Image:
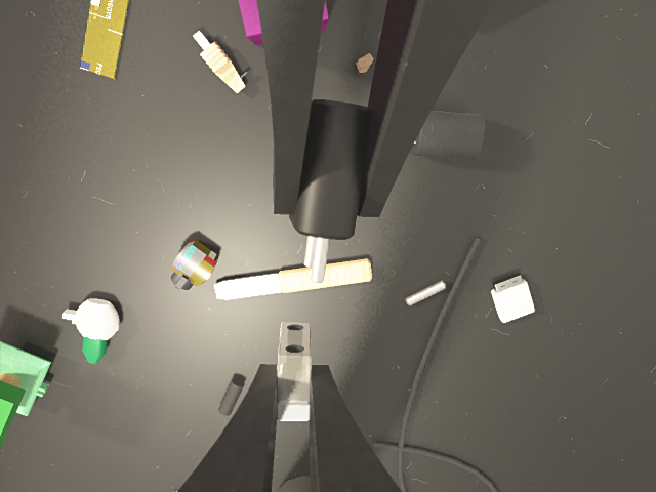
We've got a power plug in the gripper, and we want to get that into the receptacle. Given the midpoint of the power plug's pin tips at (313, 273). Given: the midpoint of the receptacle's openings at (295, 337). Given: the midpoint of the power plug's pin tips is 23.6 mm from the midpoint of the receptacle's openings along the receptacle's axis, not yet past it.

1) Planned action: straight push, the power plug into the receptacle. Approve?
Not yet. Tilt the power plug's back end 5 deg to the left, pivoting on its tip. Roll it 6 deg clockwise, as seen from its back end. Move the power plug 5.5 mm to the left and 0.8 mm away from the viewer. Then guide it straight in.
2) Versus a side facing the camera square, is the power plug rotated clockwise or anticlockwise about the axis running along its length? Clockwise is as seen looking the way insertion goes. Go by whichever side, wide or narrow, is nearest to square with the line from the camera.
anticlockwise
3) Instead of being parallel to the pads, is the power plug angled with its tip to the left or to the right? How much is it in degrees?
5 deg left
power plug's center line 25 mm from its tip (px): (323, 199)
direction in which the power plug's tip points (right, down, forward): [-0.13, 0.97, 0.21]
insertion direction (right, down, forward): [-0.04, 0.97, 0.22]
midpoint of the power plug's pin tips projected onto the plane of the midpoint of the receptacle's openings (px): (311, 338)
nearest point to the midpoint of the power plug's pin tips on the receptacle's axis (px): (297, 272)
